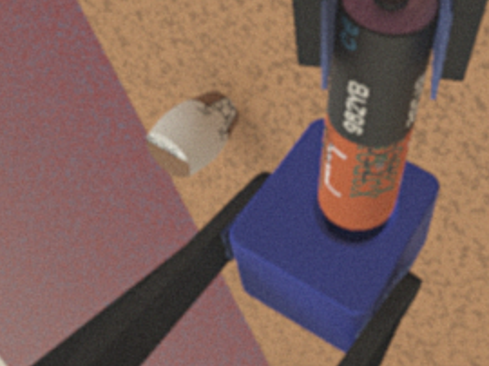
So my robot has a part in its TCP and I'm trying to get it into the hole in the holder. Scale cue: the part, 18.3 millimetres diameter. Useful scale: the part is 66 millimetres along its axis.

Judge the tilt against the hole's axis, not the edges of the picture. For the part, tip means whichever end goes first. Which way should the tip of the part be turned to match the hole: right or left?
Right
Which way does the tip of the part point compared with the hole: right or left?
Left
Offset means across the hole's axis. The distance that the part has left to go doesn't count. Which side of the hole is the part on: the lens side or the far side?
the lens side
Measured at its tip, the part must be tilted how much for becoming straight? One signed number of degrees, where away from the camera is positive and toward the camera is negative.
+5°
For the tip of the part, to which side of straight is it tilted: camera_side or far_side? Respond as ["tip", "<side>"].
["tip", "camera_side"]
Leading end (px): (357, 195)
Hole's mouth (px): (356, 206)
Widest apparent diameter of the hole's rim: 70 px
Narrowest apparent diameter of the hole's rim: 64 px
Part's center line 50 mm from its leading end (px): (380, 55)
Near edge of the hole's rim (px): (353, 239)
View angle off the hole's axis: 26 deg
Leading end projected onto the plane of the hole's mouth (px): (354, 235)
